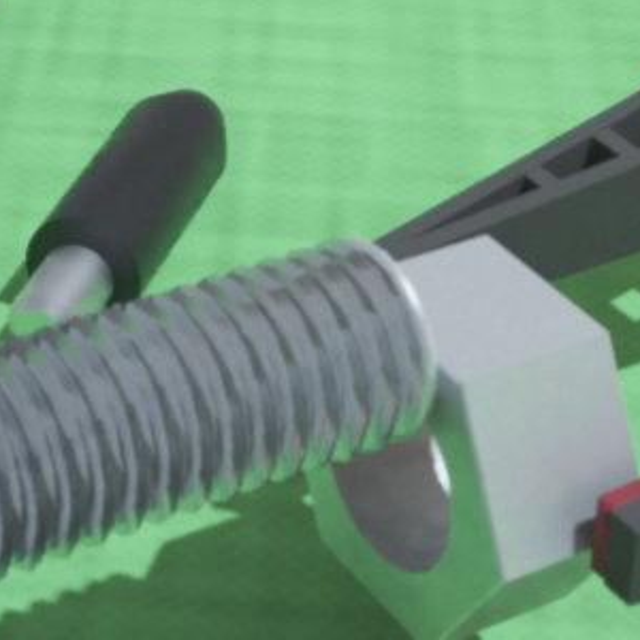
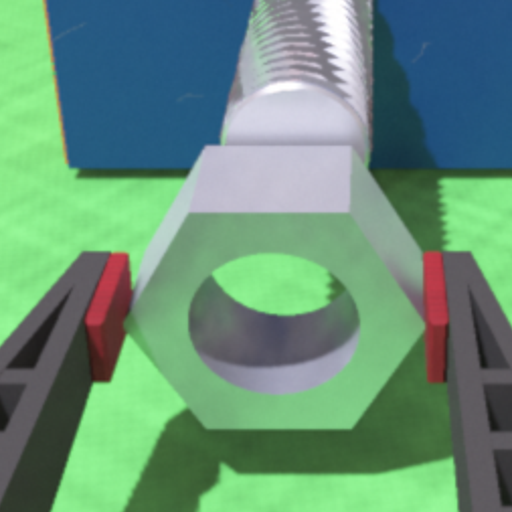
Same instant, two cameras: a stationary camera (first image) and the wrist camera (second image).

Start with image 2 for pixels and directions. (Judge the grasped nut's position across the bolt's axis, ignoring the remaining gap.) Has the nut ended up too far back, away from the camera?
Yes
